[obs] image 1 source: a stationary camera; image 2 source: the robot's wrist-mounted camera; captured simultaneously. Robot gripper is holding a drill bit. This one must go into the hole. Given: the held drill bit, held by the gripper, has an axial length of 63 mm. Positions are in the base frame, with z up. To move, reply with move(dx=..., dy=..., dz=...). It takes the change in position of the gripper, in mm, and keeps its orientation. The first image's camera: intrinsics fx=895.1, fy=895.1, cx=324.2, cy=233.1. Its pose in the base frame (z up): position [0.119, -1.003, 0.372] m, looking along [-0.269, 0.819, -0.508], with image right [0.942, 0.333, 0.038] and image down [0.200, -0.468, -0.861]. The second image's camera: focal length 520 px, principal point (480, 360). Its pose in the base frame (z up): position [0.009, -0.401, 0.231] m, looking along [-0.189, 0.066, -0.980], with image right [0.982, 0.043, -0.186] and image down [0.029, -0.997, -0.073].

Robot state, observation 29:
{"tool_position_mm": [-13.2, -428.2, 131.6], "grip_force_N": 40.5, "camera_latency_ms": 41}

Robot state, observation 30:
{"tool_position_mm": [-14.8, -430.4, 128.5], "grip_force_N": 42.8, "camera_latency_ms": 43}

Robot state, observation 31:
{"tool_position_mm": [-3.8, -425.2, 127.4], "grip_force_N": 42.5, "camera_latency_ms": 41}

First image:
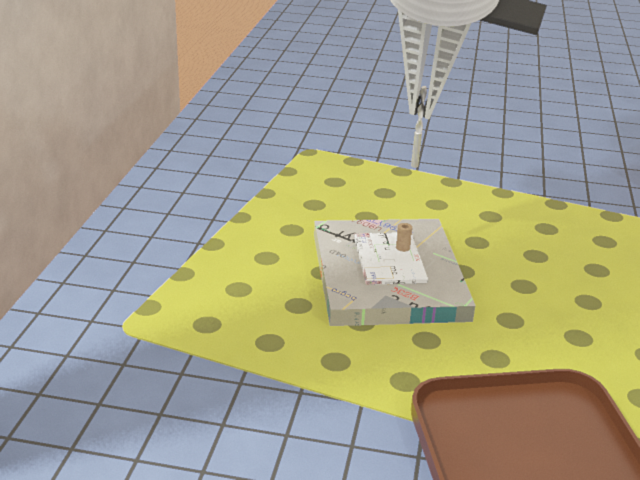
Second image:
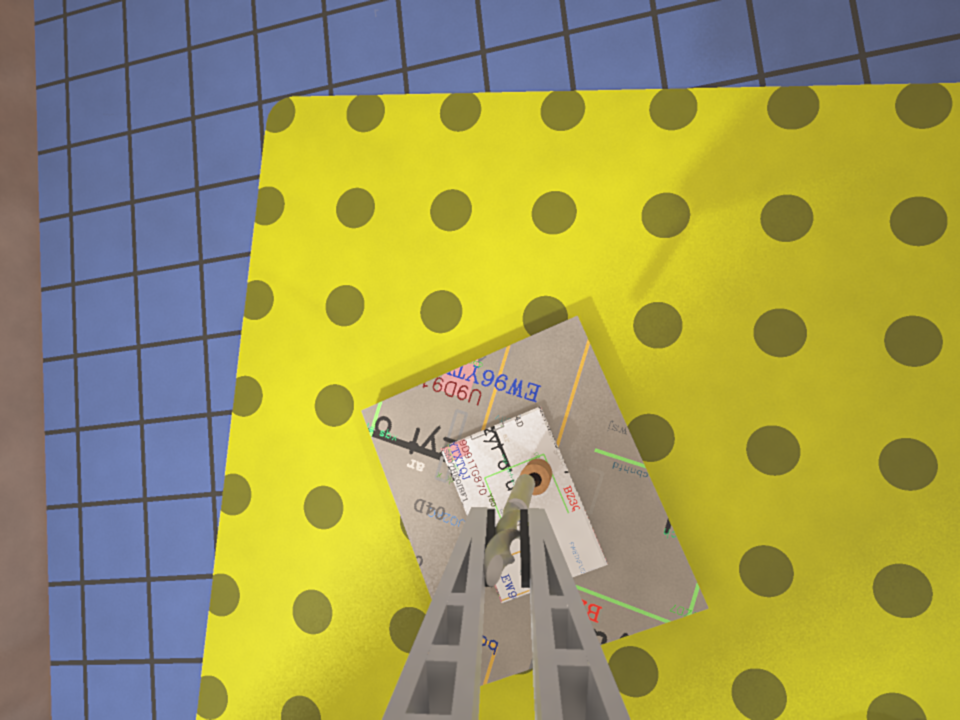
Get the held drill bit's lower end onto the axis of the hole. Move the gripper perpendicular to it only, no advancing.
move(dx=-1.3, dy=-6.3, dz=0.0)
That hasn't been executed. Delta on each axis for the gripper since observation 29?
[9.4, 3.0, -4.2]
